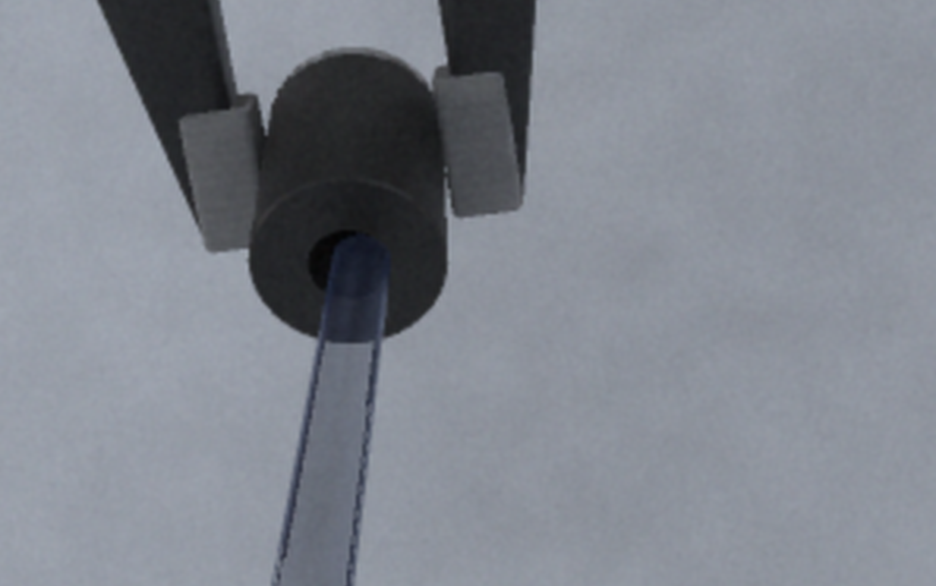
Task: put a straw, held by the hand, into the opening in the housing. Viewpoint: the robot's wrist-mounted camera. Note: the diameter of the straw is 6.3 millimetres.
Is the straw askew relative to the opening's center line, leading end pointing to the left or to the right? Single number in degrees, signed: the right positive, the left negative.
3
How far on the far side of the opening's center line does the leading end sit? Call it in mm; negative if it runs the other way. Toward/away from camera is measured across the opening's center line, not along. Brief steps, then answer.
Leading end at x=362, y=261, opening at x=348, y=264
Gap along the axis ≈ 4.2 mm
Pushed straight in, it lands at x=363, y=240
Its miss has a component of 24.7 px nearer to the camera
Scale that way ≈ 7.62 px/mm
Offset = 24.7 / 7.62 = 3.2 mm
=> -3.2
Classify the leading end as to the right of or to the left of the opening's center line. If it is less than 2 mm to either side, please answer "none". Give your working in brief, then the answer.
Leading end at x=362, y=261, opening at x=348, y=264
Gap along the axis ≈ 4.2 mm
Pushed straight in, it lands at x=363, y=240
Its miss has a component of 13.3 px to the right
Scale that way ≈ 9.06 px/mm
Offset = 13.3 / 9.06 = 1.5 mm
=> none
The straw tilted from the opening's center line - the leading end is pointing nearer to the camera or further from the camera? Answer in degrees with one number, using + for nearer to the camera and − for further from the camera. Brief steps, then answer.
If it were straight, the straw would be seen about 33° from end-on
It's seen about 26° from end-on
Its tail end leans 33 - 26 = 7° nearer to the camera, so its leading end points further from the camera
=> -7
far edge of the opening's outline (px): x=346, y=298
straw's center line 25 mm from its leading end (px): x=344, y=376
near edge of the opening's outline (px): x=350, y=230
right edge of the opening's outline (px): x=389, y=267
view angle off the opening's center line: 33 deg
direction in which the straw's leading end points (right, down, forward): [-0.02, -0.45, 0.89]
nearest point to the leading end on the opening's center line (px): x=347, y=285
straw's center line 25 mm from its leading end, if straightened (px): x=355, y=402
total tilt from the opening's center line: 7 deg
